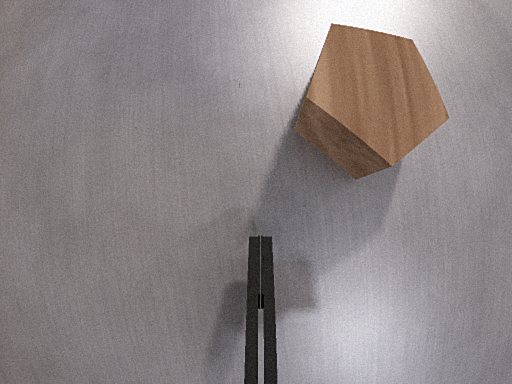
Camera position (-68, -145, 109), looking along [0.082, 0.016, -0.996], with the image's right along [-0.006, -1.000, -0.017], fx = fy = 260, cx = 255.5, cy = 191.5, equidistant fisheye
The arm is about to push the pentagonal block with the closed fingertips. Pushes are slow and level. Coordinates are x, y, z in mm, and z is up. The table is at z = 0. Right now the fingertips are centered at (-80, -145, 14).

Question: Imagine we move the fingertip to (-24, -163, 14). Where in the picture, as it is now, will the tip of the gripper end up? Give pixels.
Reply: (304, 101)

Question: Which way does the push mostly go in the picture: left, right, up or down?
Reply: up

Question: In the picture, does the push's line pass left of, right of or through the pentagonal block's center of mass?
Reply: Left of it

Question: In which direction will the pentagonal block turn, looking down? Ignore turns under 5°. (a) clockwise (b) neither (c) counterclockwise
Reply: a
